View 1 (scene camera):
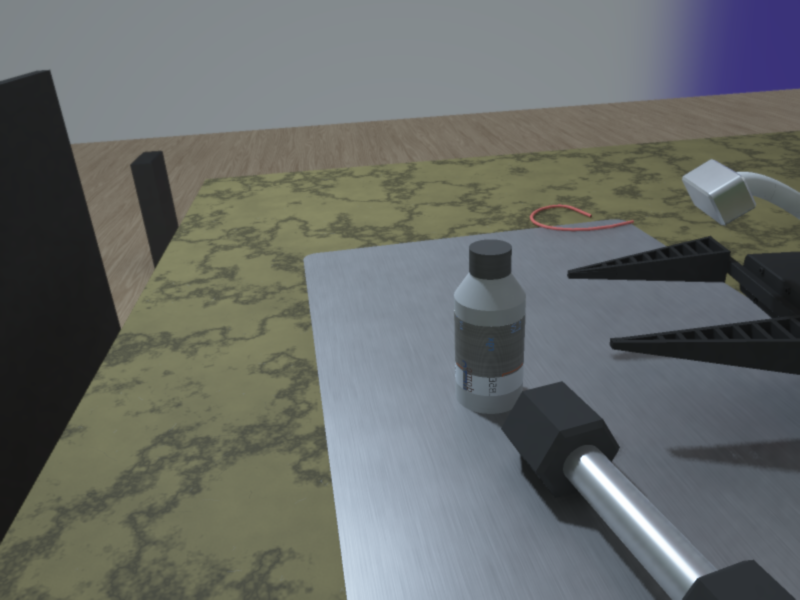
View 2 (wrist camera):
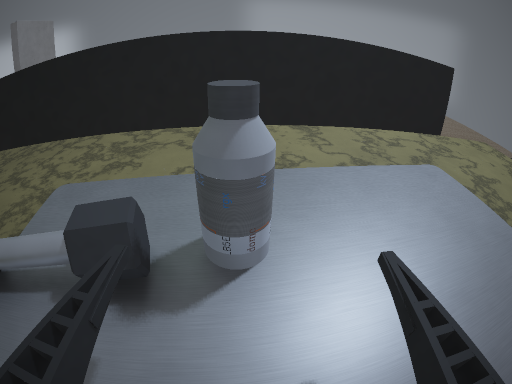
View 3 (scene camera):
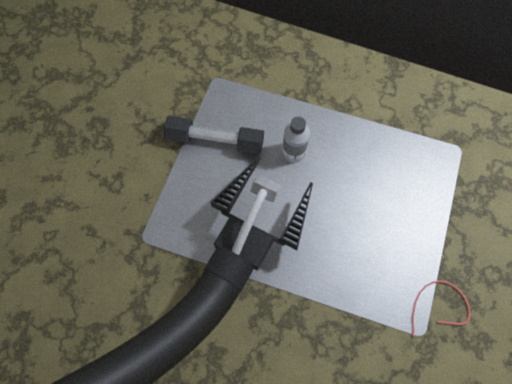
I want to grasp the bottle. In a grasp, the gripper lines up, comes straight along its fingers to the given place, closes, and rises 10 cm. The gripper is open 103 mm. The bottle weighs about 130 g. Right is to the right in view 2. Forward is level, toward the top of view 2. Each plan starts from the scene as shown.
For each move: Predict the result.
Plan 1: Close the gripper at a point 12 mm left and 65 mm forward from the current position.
It's held firmly, and lifts cleanly.
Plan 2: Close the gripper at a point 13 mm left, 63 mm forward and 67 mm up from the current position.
The fingers miss it, and close on air.
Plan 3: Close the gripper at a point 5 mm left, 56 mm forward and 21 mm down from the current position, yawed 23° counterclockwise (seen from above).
It slips out as the fingers close.
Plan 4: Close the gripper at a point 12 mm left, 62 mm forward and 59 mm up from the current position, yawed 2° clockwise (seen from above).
The fingers miss it, and close on air.
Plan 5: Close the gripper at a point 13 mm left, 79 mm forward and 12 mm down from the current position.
A finger hits the dumbbell on the way in.
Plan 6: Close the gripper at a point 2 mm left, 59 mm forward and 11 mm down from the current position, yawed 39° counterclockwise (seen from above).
It slips out as the fingers close.
